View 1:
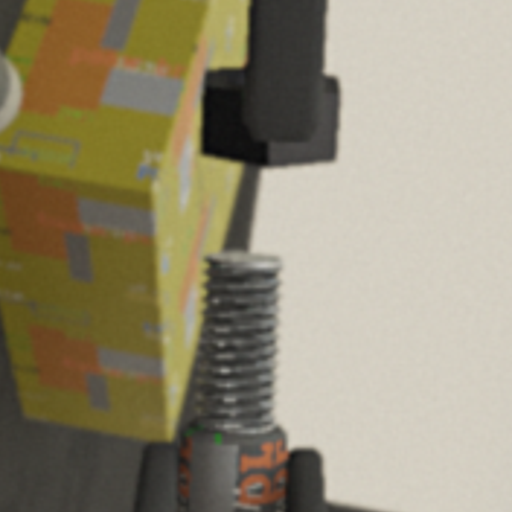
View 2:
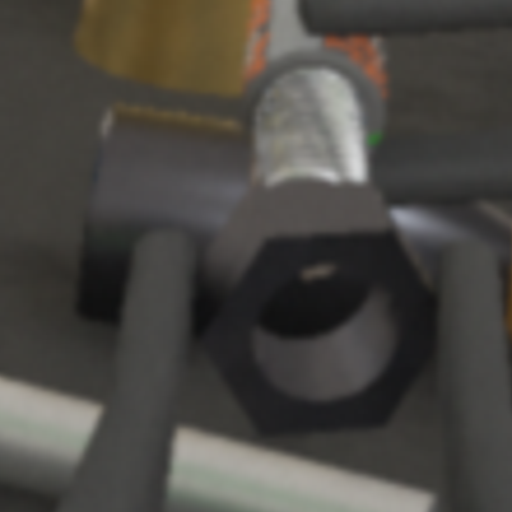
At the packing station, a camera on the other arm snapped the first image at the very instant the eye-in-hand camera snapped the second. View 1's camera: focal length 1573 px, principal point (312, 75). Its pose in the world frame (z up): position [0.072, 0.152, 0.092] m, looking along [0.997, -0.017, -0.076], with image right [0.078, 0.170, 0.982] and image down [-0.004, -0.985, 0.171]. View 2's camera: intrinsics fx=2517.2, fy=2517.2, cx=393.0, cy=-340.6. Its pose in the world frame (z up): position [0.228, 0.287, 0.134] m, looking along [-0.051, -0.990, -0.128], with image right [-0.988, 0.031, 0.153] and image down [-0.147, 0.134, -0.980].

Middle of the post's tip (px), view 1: (243, 256)
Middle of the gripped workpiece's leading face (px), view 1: (268, 150)
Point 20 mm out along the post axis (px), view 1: (254, 45)
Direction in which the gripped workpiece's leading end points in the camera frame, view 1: [-0.06, 0.98, 0.20]
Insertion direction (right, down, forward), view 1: [-0.05, 1.00, 0.01]
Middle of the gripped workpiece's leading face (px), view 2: (306, 277)
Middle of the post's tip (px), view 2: (307, 224)
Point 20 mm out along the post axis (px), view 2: (300, 390)
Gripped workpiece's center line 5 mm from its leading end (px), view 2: (321, 318)
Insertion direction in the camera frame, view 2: [-0.01, -0.25, 0.97]
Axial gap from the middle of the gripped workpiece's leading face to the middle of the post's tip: 10.2 mm
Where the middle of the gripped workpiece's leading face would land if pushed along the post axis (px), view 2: (309, 199)
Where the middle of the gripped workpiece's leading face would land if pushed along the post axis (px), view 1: (262, 257)

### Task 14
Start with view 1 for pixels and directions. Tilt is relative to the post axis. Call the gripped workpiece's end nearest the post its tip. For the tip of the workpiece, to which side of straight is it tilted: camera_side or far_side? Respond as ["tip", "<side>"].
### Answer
["tip", "far_side"]

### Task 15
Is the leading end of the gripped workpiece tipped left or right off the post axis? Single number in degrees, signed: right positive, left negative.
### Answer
0

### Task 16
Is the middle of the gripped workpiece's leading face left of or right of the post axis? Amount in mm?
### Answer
Right, 1.8 mm

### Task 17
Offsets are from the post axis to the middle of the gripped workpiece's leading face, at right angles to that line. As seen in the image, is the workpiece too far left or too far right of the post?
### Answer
Too far right
